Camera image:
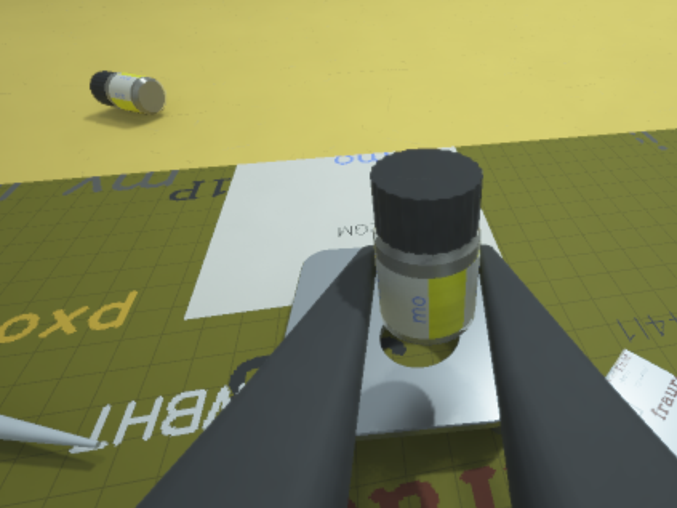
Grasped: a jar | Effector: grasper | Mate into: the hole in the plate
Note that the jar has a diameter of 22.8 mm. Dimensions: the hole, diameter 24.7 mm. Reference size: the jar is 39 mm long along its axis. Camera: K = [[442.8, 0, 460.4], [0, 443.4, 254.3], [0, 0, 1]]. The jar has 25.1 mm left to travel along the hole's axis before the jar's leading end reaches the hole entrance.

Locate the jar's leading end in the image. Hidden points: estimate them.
(428, 314)
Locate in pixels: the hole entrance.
(420, 334)
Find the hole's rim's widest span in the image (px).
81 px
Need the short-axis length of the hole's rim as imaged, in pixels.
63 px
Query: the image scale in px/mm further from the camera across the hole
2.5
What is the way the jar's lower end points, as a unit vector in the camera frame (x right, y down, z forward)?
[-0.04, 0.79, 0.61]
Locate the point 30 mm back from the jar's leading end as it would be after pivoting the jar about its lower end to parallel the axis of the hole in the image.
(423, 214)
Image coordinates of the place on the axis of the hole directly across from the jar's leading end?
(416, 274)
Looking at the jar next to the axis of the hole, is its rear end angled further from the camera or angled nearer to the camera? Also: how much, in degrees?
Further, 3 degrees
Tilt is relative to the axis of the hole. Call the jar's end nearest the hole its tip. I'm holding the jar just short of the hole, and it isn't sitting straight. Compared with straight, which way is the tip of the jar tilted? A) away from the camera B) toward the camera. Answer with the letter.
B
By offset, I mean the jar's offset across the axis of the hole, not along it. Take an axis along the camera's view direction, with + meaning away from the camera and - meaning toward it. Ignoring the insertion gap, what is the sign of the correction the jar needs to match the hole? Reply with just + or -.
+
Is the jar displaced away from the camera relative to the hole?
No
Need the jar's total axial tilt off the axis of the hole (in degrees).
3 degrees
